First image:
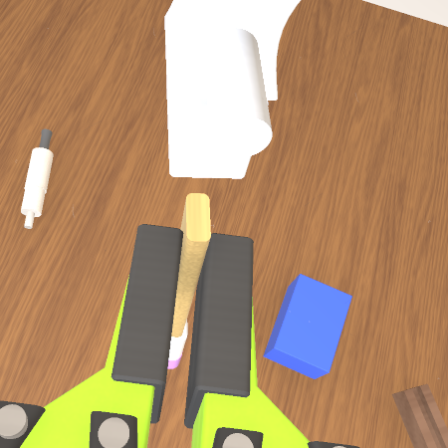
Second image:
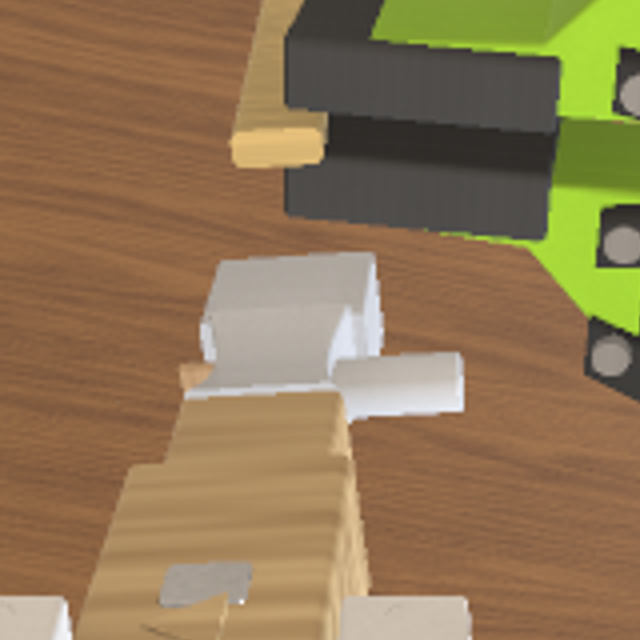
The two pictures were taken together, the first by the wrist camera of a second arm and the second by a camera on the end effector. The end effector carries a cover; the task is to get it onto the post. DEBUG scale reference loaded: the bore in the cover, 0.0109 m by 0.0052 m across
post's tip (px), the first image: (198, 216)
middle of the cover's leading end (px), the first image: (203, 132)
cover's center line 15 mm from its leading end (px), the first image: (222, 37)
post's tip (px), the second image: (277, 148)
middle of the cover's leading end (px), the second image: (302, 297)
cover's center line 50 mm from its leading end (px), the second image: (230, 619)
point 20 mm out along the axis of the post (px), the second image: (262, 230)
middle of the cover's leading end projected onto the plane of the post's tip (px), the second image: (318, 168)
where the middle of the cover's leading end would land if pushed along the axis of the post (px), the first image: (183, 237)
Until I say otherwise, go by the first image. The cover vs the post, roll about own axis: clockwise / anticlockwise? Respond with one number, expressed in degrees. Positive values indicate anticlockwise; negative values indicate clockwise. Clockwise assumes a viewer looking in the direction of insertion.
1
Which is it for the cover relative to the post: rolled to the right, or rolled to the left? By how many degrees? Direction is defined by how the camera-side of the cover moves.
right, 1 degree
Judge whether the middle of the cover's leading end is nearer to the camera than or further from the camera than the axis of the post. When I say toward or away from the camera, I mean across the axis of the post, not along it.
nearer
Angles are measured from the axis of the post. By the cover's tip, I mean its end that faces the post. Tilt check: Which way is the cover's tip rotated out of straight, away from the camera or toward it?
The tip is rotated 3° toward the camera.
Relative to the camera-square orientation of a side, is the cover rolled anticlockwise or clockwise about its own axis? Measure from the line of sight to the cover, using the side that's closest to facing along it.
anticlockwise
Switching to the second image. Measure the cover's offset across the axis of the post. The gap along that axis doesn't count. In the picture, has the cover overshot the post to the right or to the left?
It has overshot to the right.
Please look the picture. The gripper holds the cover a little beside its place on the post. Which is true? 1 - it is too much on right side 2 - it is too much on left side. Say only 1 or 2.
1
